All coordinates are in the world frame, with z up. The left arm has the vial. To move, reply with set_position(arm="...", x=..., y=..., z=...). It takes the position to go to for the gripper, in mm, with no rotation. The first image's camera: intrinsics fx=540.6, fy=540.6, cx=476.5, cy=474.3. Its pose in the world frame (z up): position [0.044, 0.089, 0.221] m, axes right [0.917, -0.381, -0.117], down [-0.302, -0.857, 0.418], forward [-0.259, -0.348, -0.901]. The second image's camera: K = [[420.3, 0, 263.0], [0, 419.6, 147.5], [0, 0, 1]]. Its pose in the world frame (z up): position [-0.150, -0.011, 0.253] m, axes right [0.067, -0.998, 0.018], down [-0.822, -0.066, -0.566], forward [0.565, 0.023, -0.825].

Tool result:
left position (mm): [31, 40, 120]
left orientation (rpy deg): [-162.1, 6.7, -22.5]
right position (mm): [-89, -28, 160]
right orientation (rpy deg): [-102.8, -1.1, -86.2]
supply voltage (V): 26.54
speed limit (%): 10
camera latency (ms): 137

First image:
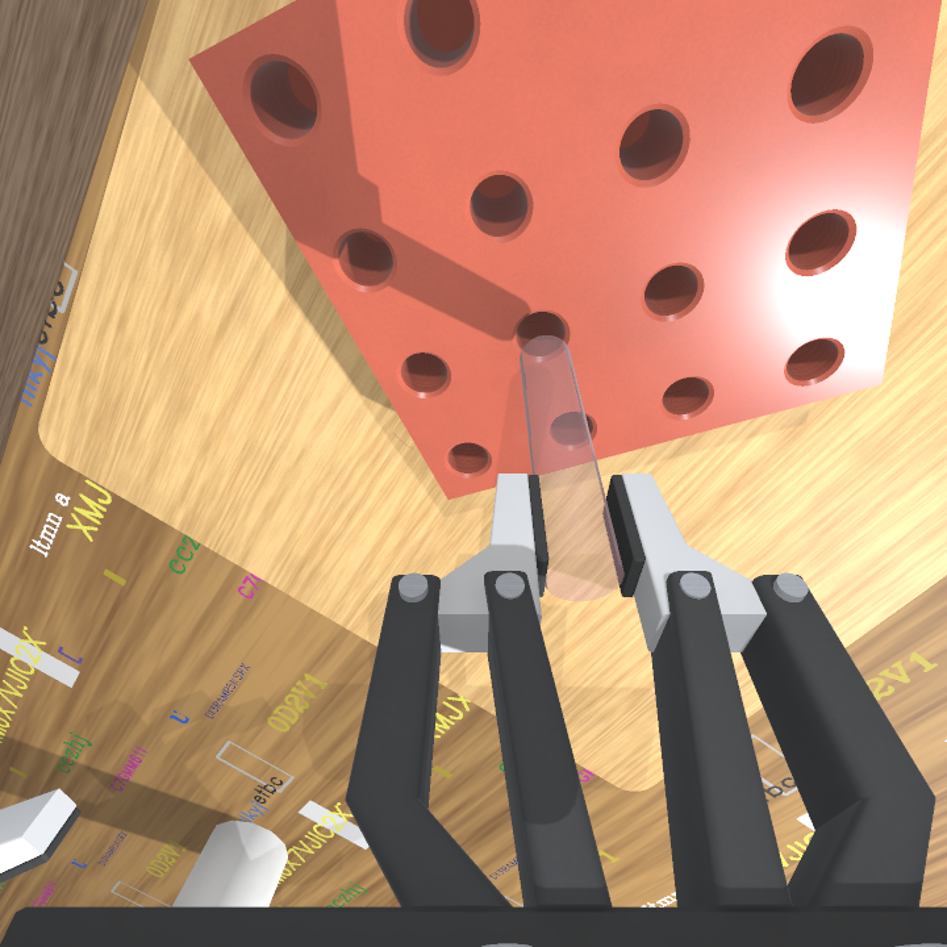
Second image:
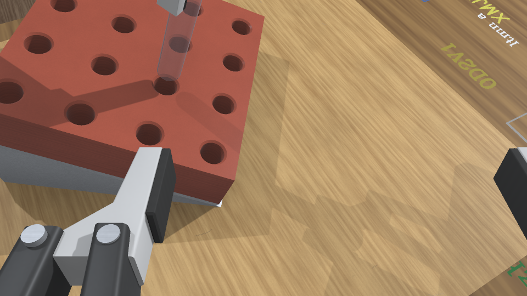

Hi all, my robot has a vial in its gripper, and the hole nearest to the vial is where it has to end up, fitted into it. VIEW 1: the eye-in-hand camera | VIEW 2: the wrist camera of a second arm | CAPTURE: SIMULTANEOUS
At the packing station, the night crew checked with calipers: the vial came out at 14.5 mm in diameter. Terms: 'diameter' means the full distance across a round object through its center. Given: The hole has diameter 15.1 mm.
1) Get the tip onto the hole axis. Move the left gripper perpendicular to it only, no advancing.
set_position(arm="left", x=31, y=40, z=120)
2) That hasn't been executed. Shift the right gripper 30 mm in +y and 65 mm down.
set_position(arm="right", x=-89, y=2, z=95)
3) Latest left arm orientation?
[-162.1, 6.7, -22.5]
